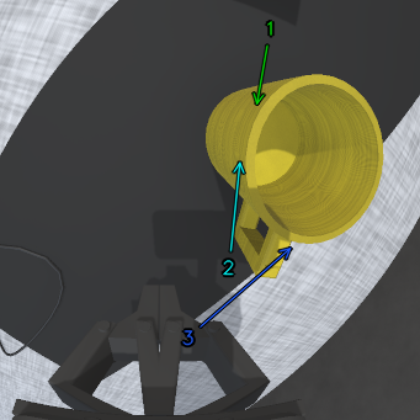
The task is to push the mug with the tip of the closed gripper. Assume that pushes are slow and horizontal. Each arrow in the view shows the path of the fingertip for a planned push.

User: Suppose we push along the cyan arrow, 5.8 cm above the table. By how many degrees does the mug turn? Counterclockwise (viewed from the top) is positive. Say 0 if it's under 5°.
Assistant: -19

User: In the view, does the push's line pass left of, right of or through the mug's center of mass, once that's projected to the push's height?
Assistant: Left of it

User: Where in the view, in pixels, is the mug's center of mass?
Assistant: (275, 157)

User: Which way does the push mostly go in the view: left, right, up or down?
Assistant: up

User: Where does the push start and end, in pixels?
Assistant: From (230, 251) to (239, 162)
